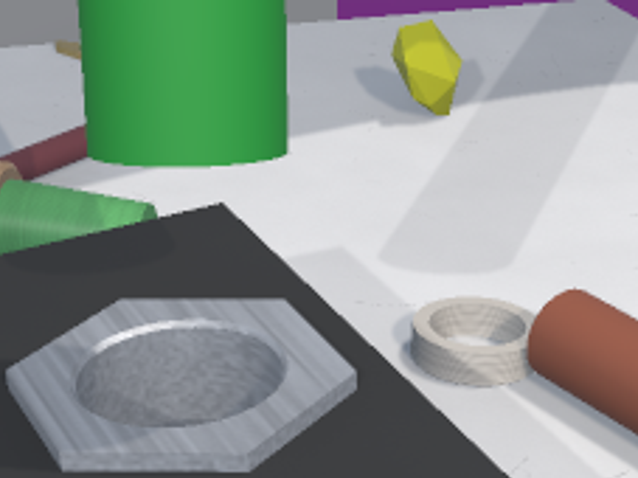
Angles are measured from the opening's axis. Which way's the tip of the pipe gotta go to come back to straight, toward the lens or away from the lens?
Away

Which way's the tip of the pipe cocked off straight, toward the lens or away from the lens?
Toward

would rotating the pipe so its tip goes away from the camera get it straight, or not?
yes

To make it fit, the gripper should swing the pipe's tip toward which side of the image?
Right

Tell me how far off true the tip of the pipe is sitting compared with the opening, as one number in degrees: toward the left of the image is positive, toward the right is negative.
3.9°

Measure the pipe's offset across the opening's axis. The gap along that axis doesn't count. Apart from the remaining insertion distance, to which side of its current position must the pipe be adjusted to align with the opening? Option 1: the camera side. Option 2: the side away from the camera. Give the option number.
2

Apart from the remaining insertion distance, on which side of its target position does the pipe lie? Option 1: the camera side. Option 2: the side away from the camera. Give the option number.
1

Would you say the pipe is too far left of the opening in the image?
No

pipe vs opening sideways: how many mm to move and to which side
4.6 mm, left
